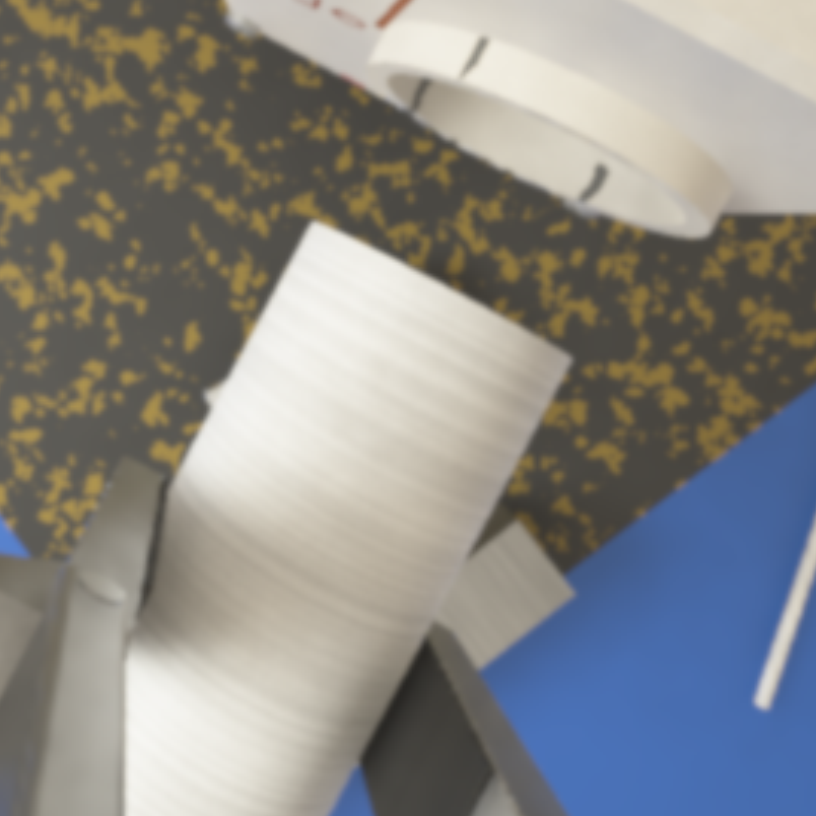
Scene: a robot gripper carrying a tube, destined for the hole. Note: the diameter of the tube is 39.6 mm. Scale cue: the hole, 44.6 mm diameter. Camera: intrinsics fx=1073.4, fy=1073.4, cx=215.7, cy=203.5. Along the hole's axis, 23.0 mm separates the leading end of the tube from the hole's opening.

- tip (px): [438, 289]
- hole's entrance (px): [528, 151]
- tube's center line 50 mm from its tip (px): [268, 605]
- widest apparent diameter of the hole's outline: 330 px
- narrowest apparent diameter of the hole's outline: 58 px
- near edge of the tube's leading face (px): [439, 284]
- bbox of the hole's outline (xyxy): [386, 74, 684, 225]
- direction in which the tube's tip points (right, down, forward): [0.47, -0.88, 0.00]
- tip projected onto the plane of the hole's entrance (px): [516, 143]
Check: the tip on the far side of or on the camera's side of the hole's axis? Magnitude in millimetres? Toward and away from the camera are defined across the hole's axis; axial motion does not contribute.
Hard to tell from this view: somewhere between 8.0 mm to the camera's side and 3.0 mm to the far side. I'd look again from closer, or from another side.
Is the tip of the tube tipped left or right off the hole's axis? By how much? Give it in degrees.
right, 0.1°
